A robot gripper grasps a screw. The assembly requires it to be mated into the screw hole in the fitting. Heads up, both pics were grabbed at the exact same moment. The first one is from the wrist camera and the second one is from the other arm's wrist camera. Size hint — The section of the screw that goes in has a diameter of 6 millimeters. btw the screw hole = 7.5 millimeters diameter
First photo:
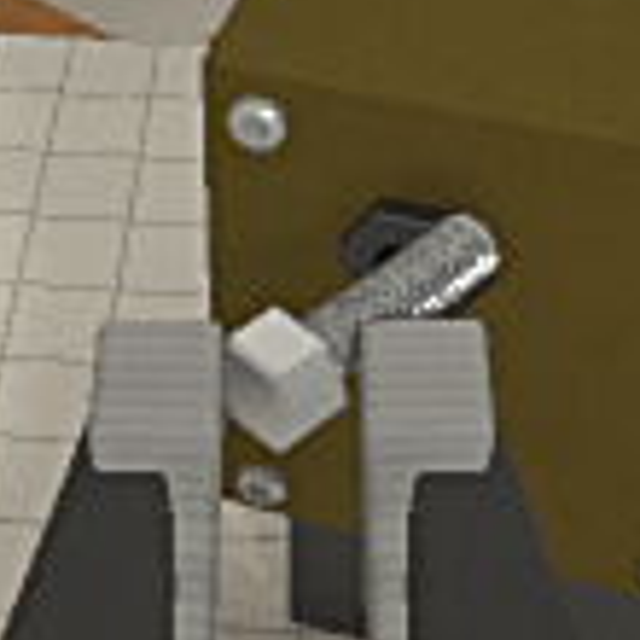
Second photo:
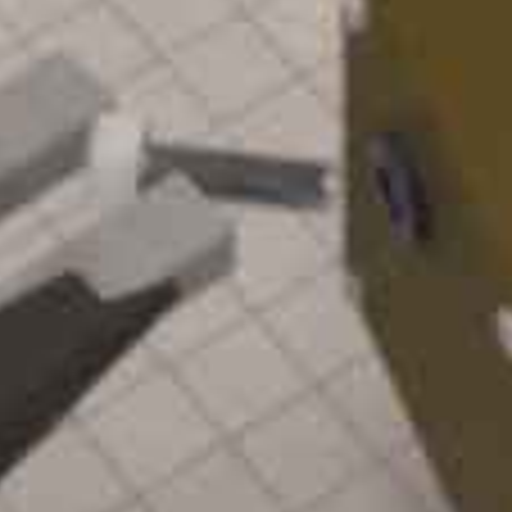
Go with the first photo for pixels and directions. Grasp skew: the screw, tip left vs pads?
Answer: No

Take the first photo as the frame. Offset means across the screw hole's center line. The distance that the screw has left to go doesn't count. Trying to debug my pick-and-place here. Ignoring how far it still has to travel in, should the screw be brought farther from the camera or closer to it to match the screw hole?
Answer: Farther

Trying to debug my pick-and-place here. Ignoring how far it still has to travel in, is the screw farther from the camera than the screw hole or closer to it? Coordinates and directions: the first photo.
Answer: Closer

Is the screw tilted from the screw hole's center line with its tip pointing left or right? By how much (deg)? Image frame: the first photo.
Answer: Right, 28.1°

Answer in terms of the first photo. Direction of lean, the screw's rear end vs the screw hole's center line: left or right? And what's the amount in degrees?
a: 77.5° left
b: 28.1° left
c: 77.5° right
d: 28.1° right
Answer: b
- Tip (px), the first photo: (472, 243)
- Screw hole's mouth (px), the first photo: (411, 272)
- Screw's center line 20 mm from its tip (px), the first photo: (298, 366)
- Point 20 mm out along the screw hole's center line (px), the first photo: (349, 428)
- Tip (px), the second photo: (333, 188)
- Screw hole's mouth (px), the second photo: (388, 194)
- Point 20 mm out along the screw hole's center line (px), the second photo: (218, 248)
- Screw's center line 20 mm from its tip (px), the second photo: (142, 167)
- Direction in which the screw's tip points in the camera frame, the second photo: [0.99, 0.12, -0.04]
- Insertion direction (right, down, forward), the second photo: [0.93, -0.33, 0.17]
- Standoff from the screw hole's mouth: 9.1 mm
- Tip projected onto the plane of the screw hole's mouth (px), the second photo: (415, 162)
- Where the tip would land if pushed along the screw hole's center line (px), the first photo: (496, 173)

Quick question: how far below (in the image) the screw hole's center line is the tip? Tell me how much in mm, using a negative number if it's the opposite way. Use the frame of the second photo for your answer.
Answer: -2.4
